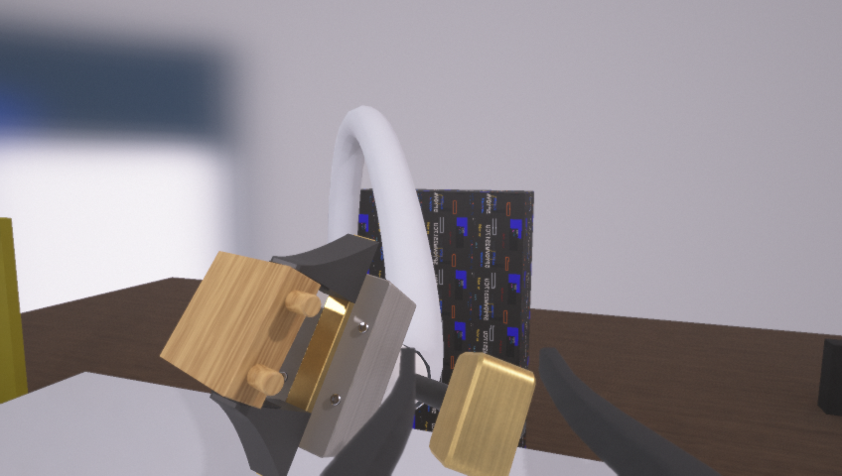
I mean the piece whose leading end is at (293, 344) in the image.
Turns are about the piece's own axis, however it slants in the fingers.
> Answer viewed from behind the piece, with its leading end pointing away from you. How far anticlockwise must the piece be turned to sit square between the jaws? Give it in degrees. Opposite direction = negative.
-4
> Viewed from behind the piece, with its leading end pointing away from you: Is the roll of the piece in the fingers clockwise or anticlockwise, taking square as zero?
anticlockwise
